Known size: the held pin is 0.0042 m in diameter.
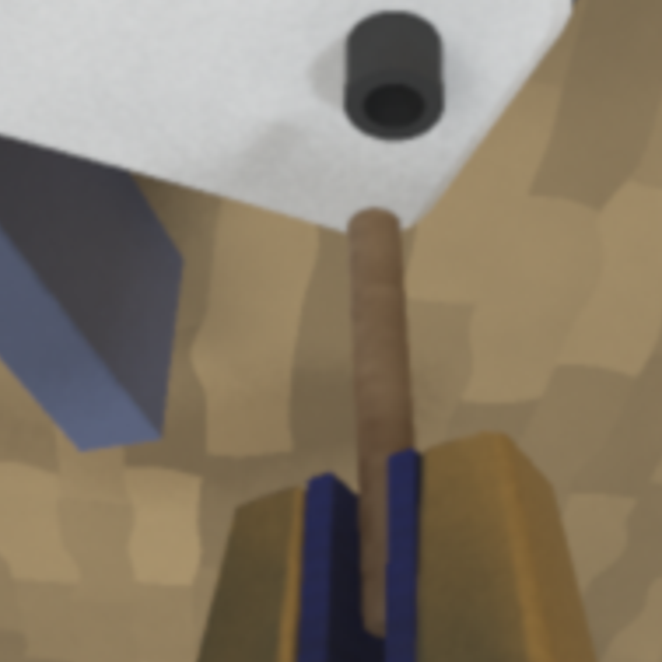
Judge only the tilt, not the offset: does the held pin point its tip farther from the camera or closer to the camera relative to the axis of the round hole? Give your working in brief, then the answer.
Tip at (373, 220)
20 mm back along its center line: (386, 447)
If it were straight, that would be at (369, 433)
The difference has a component of 14.8 px farther from the camera
At about 7.58 px/mm, that's 14.8 / 7.58 = 2.0 mm
Its rear end leans asin(2.0 / 20) = 6° that way, so its tip points closer to the camera
Answer: Closer
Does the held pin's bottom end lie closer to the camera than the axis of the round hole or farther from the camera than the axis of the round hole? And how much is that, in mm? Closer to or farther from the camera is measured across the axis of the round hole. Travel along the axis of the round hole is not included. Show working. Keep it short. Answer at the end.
Tip at (373, 220), round hole at (393, 106)
Gap along the axis ≈ 11.6 mm
Pushed straight in, it lands at (375, 118)
Its miss has a component of 12.5 px farther from the camera
Scale that way ≈ 8.54 px/mm
Offset = 12.5 / 8.54 = 1.5 mm
Answer: 1.5 mm farther
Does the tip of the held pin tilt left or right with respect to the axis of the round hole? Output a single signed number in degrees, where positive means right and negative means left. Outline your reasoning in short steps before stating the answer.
Tip at (373, 220)
20 mm back along its center line: (386, 447)
If it were straight, that would be at (369, 433)
The difference has a component of 16.5 px right
At about 14.12 px/mm, that's 16.5 / 14.12 = 1.2 mm
Its rear end leans asin(1.2 / 20) = 3° that way, so its tip points left
Answer: -3
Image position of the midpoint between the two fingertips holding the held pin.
(391, 488)
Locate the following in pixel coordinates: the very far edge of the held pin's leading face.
(373, 236)
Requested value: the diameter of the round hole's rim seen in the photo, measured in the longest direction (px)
62
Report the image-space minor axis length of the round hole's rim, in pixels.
45
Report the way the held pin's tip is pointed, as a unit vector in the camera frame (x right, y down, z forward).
[-0.03, -0.90, 0.44]
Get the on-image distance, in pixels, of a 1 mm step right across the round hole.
12.0
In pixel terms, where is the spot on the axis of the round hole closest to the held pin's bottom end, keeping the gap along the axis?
(393, 208)
